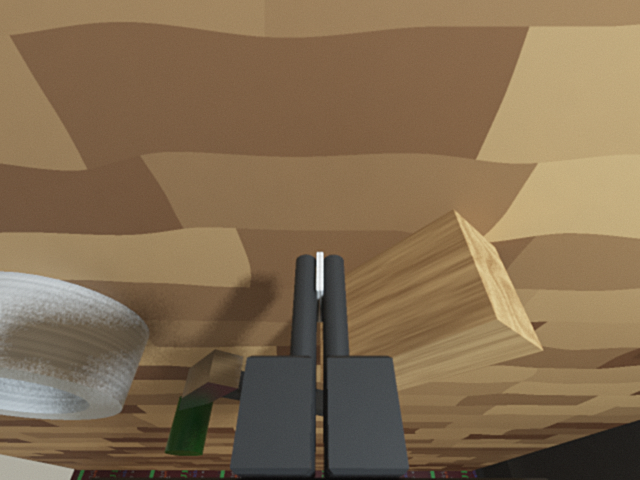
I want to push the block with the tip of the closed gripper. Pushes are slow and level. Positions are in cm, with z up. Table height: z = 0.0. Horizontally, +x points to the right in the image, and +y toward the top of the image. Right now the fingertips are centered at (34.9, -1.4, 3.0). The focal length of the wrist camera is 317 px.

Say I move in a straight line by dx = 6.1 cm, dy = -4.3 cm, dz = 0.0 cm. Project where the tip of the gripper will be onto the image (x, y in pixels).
(446, 323)

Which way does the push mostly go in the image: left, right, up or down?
right

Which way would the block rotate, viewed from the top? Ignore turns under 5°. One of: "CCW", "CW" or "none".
CW
